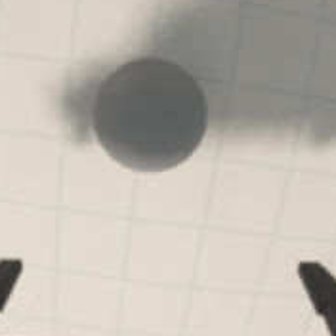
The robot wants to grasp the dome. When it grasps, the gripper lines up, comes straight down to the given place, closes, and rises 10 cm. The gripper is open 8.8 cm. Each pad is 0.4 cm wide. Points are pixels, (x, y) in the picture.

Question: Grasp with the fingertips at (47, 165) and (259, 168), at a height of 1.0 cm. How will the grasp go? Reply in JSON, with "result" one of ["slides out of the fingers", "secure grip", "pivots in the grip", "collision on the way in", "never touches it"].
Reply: {"result": "slides out of the fingers"}
